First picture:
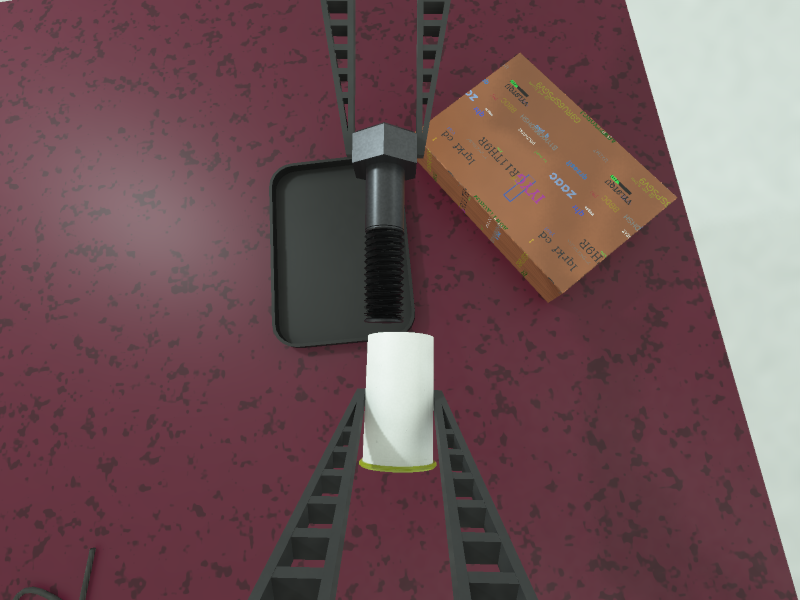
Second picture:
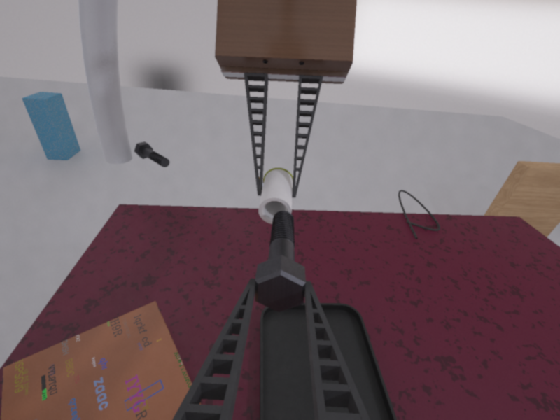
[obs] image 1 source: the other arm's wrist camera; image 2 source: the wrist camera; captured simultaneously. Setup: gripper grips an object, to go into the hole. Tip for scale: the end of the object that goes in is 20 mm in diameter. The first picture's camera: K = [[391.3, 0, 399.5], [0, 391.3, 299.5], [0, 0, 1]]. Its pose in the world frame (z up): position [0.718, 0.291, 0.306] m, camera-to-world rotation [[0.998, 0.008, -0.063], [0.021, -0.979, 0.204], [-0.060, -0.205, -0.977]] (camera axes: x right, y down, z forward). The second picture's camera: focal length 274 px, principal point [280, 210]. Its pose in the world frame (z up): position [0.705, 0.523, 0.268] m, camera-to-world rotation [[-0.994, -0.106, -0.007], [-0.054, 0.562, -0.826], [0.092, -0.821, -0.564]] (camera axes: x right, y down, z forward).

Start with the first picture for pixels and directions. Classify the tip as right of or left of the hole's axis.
Left
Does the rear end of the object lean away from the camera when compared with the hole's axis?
No
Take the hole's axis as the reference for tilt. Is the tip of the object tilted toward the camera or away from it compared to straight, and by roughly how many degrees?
Away from the camera, 8.3°
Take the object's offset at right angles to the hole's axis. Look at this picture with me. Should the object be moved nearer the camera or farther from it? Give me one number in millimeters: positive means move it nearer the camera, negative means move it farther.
+3 mm
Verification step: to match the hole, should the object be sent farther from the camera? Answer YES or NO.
NO
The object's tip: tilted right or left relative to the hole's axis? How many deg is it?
Right, 1.2°
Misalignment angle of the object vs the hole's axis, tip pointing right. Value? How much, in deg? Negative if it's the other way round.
+1.2
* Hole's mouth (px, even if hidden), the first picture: [400, 337]
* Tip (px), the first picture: [383, 322]
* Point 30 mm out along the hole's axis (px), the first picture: [402, 276]
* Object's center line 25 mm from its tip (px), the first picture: [384, 271]
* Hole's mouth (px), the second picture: [274, 211]
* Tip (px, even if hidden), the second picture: [283, 219]
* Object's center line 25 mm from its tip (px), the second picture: [282, 234]
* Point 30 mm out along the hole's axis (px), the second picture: [272, 232]
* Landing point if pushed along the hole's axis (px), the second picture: [283, 214]
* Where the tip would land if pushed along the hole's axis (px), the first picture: [383, 337]
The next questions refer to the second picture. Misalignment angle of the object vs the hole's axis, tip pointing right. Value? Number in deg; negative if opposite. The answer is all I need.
-0.6
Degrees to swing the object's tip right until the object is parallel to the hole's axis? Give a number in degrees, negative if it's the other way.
+0.6
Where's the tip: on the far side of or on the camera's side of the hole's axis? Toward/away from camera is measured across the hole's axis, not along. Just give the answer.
Far side
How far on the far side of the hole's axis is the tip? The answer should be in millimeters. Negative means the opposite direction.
+3
